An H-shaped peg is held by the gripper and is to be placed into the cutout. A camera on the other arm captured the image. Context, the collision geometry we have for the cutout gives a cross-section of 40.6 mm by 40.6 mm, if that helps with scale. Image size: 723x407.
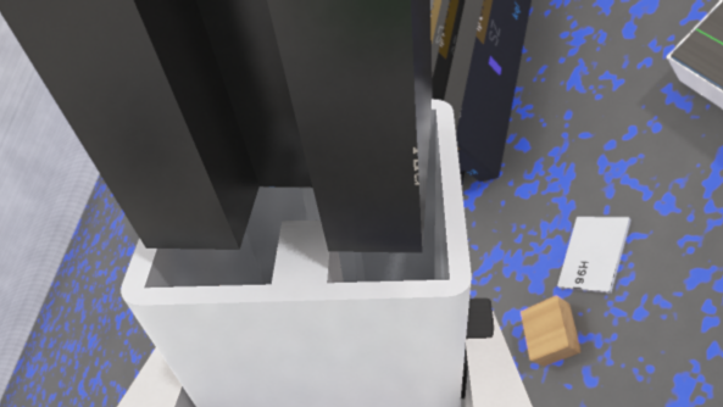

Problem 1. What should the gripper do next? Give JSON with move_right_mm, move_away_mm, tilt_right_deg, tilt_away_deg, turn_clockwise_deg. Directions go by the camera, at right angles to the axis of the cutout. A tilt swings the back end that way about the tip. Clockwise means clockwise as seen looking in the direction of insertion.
{"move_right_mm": 0.0, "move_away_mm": -0.2, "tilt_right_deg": 2, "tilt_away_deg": 1, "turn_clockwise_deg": -4}

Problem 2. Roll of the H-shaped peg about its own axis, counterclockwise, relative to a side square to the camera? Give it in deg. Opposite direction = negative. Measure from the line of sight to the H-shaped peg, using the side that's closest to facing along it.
-18

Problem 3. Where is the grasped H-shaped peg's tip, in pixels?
(307, 167)

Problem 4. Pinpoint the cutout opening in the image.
(311, 185)

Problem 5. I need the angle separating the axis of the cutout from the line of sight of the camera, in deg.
51°

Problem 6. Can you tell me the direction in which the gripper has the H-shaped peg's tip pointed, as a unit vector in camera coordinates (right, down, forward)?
[-0.01, 0.58, 0.82]

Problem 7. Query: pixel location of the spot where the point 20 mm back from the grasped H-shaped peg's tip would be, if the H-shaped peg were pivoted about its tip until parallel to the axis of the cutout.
(280, 33)

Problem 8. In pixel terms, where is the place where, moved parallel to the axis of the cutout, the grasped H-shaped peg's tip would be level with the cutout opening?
(311, 184)
